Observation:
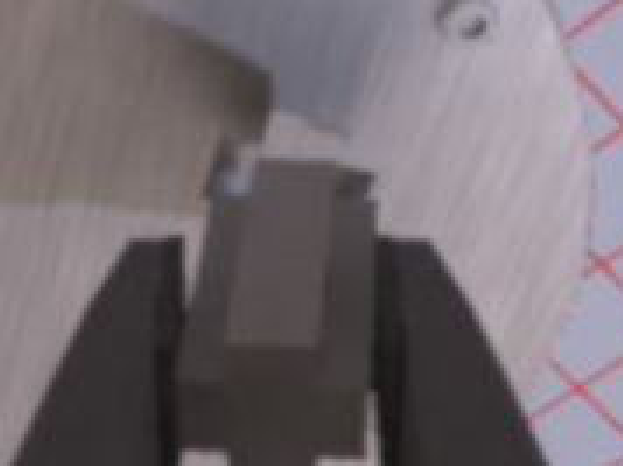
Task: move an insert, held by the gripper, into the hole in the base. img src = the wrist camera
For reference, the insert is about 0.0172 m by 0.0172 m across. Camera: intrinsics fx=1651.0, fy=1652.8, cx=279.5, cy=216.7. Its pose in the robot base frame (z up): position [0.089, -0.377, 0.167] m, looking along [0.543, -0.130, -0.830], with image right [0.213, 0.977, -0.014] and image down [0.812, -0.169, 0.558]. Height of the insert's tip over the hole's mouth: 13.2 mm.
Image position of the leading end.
[295, 229]
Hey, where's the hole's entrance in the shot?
[288, 186]
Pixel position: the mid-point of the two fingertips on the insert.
[280, 302]
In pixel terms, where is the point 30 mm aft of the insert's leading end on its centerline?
[271, 417]
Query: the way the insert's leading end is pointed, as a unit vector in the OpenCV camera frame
[0.08, -0.55, 0.83]
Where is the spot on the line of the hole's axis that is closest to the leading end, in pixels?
[287, 254]
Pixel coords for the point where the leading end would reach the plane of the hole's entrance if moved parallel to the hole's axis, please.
[296, 161]
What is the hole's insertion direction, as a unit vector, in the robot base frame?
[0.00, 0.00, -1.00]
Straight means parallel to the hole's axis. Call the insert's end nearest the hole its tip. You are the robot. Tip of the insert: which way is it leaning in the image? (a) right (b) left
a
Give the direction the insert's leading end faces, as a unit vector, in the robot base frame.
[0.02, 0.06, -1.00]
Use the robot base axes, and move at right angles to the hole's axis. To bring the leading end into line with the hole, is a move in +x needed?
yes
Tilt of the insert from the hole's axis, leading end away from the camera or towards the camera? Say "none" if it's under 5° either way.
none
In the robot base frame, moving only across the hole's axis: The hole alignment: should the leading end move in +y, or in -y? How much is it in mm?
-y, 1.5 mm
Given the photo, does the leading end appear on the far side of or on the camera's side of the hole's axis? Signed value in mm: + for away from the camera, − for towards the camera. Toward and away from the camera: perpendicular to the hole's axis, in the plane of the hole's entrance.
-3.2
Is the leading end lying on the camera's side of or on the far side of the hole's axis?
camera's side
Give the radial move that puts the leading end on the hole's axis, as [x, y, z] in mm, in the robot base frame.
[3.0, -1.5, 0.0]
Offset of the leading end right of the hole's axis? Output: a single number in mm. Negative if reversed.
0.8
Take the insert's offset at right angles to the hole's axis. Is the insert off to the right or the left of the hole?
It's off to the right.
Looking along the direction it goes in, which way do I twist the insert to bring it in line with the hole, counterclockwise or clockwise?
Twist it 16° clockwise.
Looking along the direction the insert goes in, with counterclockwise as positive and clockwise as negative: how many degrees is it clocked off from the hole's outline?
16°
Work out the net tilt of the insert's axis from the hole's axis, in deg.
4°
